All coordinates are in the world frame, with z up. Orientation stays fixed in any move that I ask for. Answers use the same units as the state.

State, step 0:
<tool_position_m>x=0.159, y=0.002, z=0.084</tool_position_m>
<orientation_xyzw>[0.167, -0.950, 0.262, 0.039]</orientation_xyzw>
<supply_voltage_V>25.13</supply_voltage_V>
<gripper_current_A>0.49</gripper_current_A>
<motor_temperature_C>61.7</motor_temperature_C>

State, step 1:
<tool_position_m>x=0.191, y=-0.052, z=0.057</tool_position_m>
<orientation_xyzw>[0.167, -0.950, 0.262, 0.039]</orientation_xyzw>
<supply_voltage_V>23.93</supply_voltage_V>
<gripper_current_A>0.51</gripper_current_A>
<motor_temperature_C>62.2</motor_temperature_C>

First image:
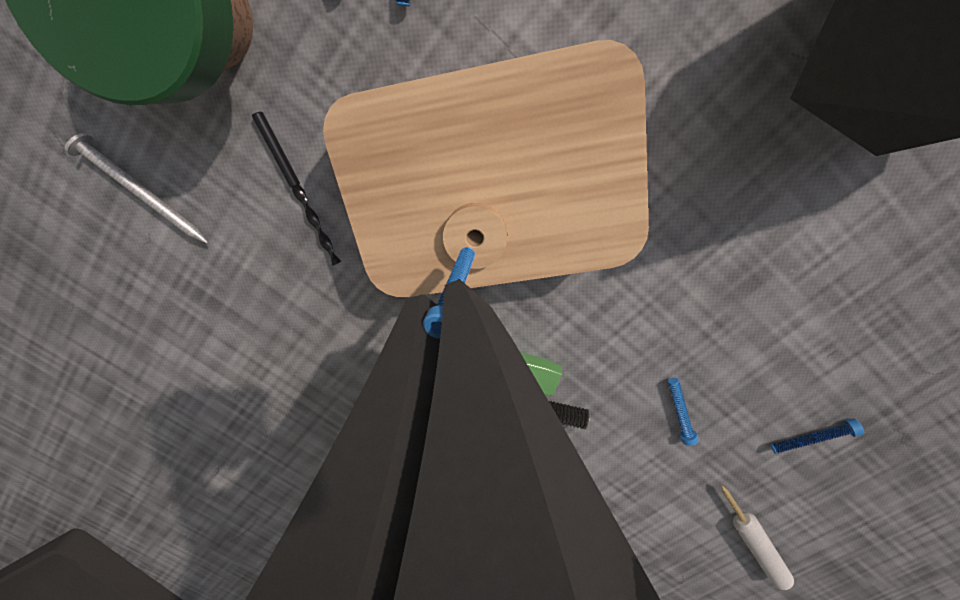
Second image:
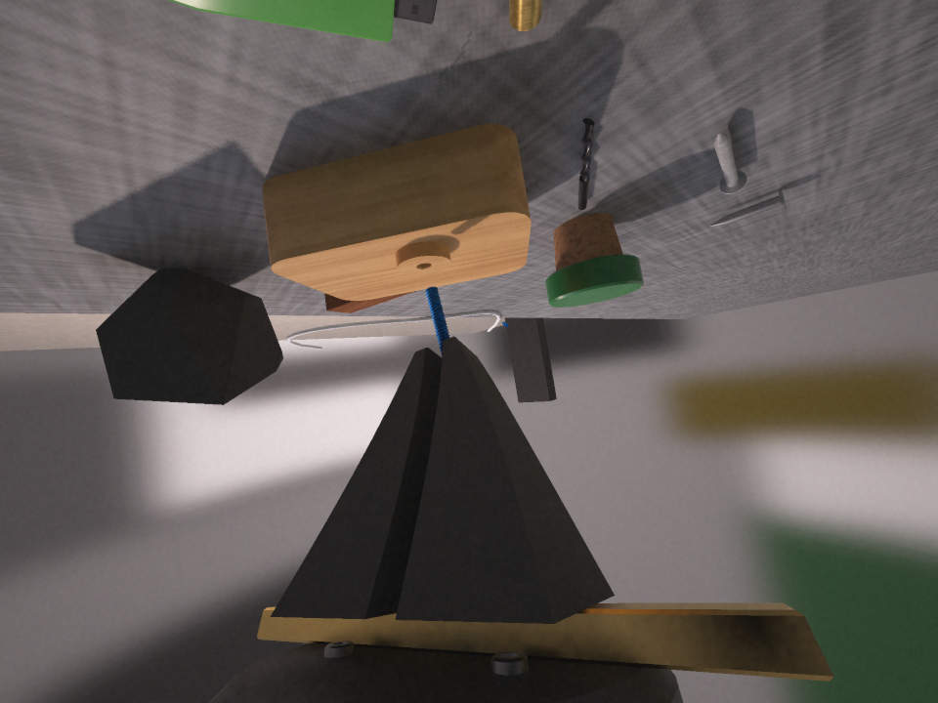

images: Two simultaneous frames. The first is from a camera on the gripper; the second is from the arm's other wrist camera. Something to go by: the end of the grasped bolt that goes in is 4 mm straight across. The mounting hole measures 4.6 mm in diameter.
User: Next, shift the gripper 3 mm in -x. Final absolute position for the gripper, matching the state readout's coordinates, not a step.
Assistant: x=0.188, y=-0.052, z=0.057
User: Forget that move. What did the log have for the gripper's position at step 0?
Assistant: x=0.159, y=0.002, z=0.084
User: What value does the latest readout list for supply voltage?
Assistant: 23.93 V
